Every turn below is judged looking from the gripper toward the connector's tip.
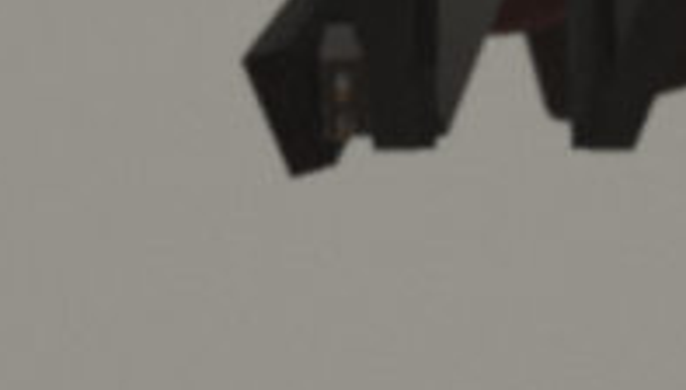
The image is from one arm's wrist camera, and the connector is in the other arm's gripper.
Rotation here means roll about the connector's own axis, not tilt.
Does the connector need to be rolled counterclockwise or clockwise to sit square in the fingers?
clockwise
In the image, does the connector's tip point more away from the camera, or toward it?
toward
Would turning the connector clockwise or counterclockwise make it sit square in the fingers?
clockwise
